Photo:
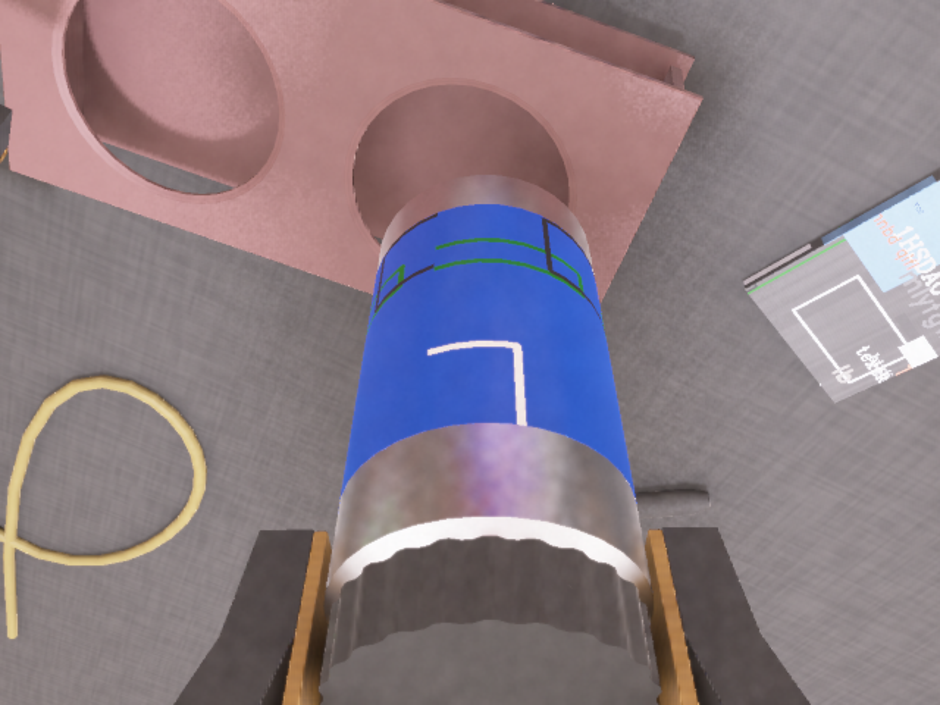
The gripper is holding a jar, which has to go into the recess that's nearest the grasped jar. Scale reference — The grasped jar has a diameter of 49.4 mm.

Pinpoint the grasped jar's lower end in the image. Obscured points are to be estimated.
(484, 263)
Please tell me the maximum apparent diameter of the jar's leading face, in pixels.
191
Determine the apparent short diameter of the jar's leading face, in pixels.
157
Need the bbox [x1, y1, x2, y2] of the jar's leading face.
[389, 178, 580, 336]
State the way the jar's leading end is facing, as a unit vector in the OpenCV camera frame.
[0.01, -0.66, 0.75]
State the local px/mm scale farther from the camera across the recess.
3.4
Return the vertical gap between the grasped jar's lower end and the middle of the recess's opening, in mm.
25.7
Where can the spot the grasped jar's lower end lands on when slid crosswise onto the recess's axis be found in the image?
(439, 244)
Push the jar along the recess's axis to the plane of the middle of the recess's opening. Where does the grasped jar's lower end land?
(498, 214)
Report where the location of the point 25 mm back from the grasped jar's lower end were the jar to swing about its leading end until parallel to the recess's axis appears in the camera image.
(467, 323)
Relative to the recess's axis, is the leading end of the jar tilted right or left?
left
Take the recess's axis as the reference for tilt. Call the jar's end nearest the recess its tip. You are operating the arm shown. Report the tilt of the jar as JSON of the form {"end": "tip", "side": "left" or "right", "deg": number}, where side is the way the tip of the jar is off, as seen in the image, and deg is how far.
{"end": "tip", "side": "left", "deg": 10}
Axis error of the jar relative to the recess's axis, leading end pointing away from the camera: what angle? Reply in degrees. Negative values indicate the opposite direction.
-2
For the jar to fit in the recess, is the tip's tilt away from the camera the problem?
No
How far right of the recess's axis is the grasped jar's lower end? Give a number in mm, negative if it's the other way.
11.5
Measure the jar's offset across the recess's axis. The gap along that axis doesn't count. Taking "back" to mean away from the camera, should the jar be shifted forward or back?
forward
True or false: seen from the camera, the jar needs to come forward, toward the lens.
True
